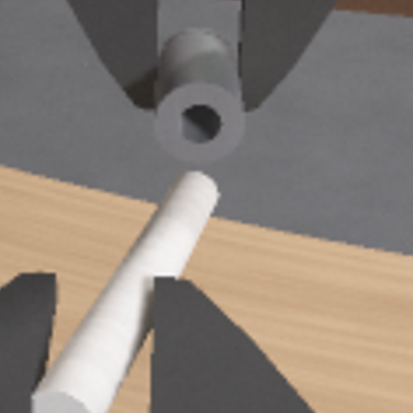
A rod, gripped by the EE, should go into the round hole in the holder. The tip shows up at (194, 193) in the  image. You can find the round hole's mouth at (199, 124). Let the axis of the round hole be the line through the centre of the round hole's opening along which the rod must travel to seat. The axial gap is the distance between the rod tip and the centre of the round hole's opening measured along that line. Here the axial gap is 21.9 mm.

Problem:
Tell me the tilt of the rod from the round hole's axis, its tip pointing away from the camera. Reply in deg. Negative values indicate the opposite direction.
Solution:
7
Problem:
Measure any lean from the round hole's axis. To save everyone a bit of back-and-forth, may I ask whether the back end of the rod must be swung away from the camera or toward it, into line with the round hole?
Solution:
Away
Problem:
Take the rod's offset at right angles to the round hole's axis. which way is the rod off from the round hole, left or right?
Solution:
left
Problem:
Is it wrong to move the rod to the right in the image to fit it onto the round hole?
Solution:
No
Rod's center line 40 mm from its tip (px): (99, 355)
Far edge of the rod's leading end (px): (194, 214)
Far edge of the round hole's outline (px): (200, 143)
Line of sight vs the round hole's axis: 27°
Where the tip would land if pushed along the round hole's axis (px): (192, 123)
